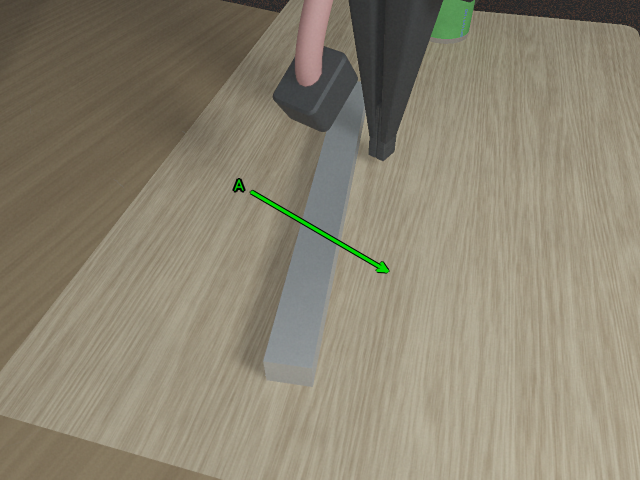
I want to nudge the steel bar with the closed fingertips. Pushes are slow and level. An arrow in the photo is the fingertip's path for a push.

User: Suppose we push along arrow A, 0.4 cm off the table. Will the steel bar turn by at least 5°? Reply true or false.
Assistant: true
